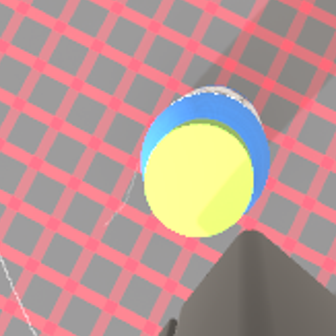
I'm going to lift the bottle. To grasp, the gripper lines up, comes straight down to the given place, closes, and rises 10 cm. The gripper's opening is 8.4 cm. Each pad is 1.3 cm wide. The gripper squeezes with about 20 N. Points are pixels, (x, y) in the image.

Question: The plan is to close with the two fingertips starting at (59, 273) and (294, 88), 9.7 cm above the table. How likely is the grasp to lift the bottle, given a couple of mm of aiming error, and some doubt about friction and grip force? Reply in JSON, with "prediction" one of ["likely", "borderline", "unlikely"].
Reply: {"prediction": "likely"}
